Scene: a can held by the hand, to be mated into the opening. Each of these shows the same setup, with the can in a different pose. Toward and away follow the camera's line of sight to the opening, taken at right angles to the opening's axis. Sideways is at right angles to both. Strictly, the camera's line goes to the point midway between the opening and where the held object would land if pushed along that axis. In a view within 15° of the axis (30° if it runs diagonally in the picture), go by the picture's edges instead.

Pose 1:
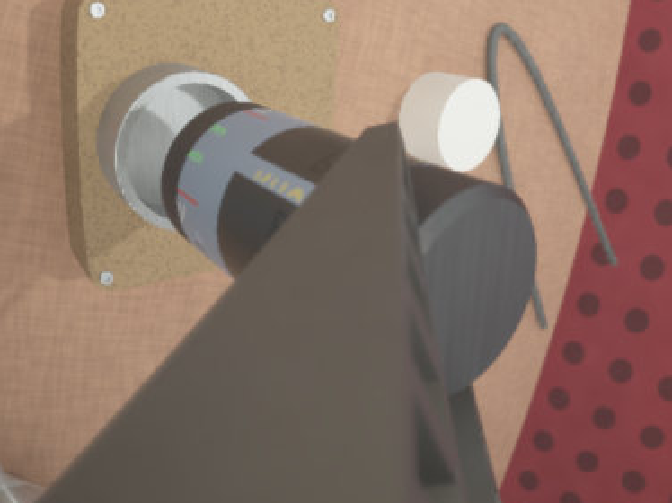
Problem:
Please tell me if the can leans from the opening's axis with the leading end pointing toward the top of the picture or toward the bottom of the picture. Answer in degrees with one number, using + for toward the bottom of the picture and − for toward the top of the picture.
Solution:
0

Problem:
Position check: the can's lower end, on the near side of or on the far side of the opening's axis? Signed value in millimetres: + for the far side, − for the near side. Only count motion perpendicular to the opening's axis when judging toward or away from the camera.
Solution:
0.0

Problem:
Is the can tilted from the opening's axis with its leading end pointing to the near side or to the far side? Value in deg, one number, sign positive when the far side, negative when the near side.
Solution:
0

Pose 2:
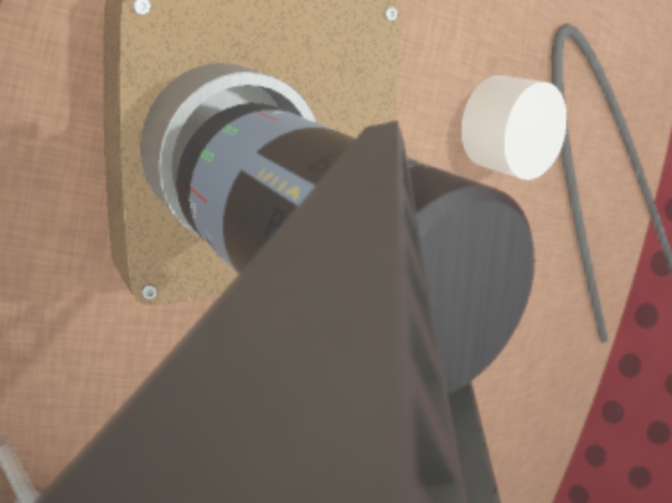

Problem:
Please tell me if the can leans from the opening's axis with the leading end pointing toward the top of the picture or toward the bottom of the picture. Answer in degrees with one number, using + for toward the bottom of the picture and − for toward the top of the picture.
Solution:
0

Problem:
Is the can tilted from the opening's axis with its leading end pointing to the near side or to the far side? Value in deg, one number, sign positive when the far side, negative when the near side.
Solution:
0

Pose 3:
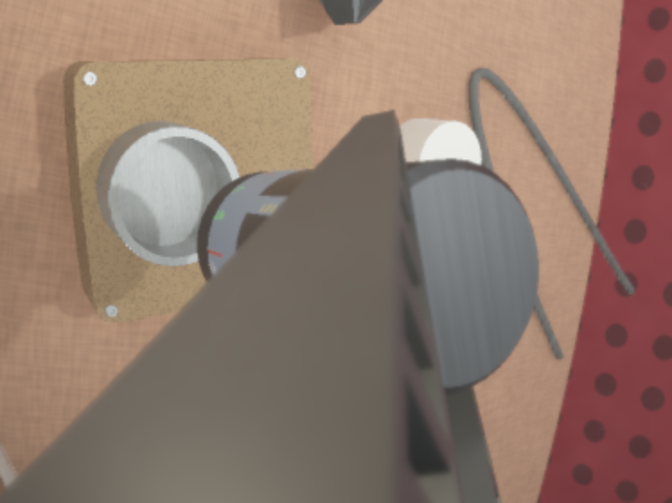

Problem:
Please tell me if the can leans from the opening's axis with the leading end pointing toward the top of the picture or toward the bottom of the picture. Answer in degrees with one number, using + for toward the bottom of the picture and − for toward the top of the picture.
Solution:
6

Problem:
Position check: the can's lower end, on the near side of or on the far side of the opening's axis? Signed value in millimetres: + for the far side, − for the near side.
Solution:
7.7

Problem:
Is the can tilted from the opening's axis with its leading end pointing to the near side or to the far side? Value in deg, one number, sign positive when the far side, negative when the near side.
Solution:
10
